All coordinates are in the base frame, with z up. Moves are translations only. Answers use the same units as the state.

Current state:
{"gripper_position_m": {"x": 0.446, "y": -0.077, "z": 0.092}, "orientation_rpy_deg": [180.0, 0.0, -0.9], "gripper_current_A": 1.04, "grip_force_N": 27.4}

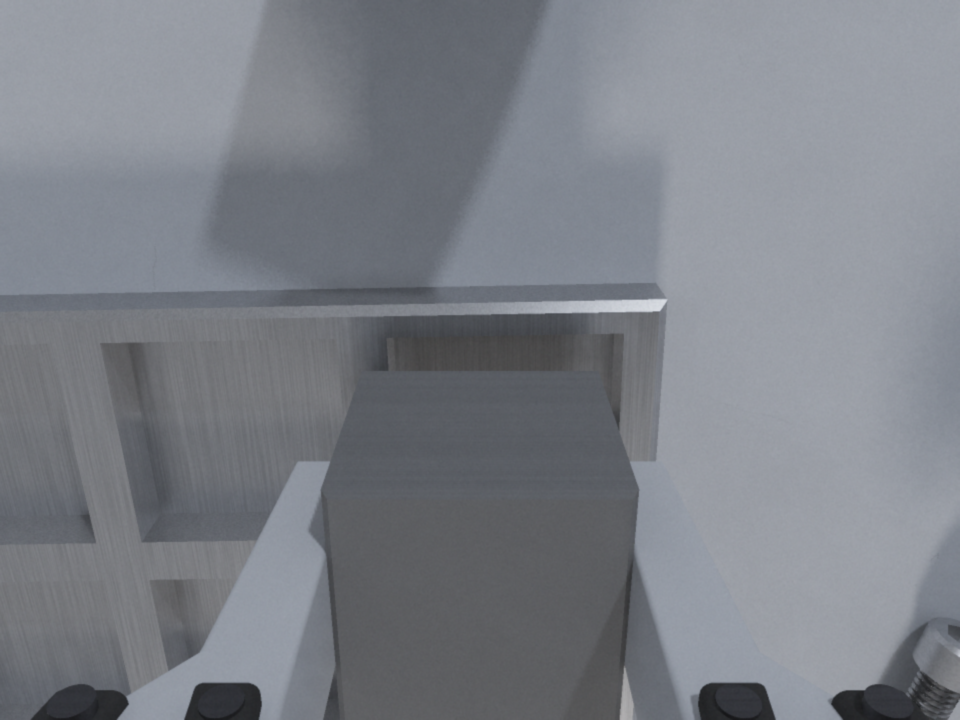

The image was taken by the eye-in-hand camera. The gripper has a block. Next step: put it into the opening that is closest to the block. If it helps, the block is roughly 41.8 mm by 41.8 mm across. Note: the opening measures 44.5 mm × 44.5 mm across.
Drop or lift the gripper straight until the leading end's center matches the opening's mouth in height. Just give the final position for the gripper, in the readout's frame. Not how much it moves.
{"x": 0.446, "y": -0.077, "z": 0.083}
